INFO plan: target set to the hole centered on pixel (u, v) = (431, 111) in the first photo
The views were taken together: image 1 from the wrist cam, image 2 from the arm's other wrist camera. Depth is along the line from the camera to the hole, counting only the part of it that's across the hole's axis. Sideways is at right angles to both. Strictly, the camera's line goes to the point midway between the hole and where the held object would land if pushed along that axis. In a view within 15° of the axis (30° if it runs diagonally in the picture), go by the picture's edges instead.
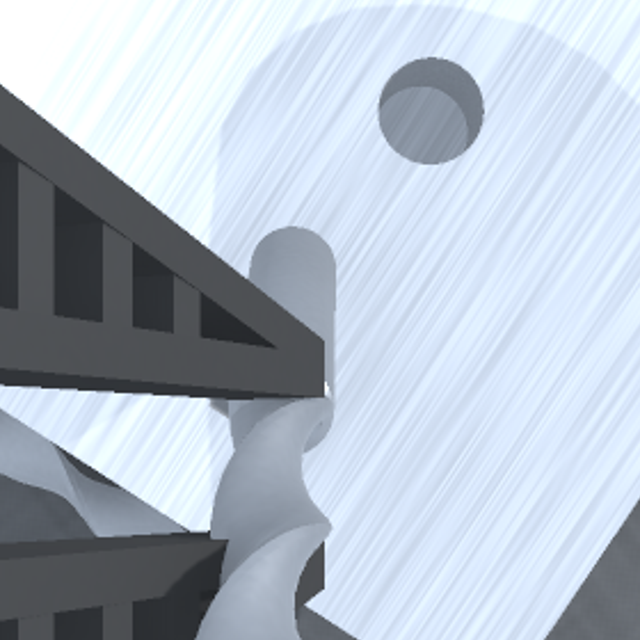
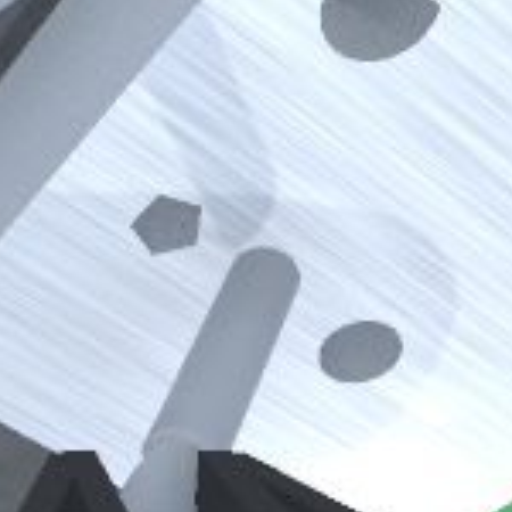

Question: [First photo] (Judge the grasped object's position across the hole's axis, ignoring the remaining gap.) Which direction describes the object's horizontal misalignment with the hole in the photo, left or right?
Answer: Left
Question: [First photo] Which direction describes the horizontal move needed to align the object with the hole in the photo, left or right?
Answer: Right
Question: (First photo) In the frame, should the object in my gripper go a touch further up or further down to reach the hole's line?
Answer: up
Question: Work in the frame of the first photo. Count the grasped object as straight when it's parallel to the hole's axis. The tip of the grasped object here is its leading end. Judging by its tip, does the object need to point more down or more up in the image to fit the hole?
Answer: down
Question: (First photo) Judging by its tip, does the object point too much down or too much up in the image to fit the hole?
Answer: up
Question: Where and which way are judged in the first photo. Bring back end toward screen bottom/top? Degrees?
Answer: Toward screen top, 20°
